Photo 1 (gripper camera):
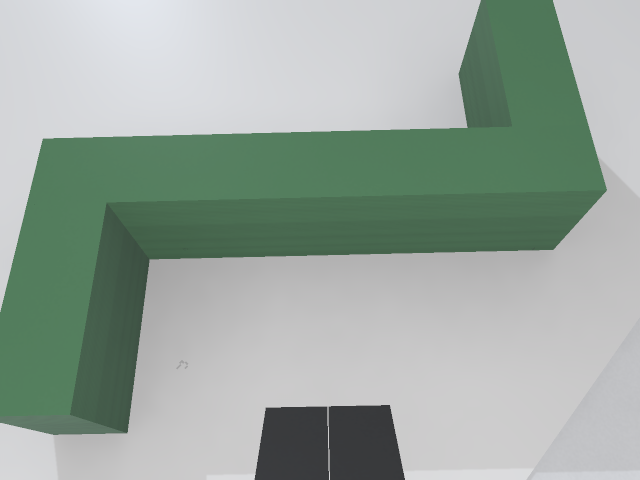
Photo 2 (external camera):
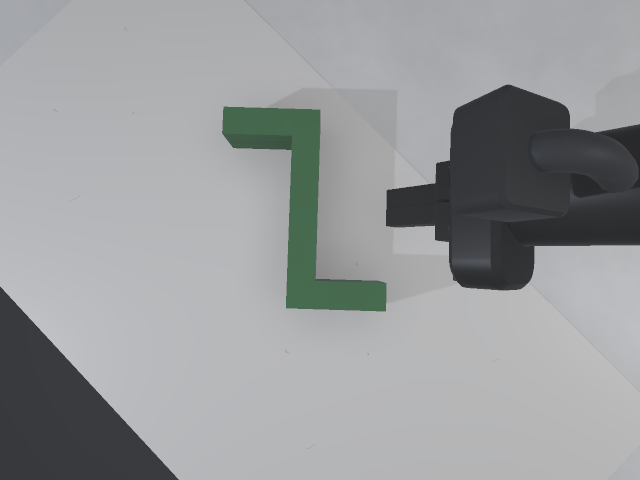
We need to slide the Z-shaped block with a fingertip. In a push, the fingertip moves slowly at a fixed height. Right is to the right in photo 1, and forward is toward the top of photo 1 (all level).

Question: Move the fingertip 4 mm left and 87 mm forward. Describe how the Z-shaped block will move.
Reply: It slides along with almost no turn.
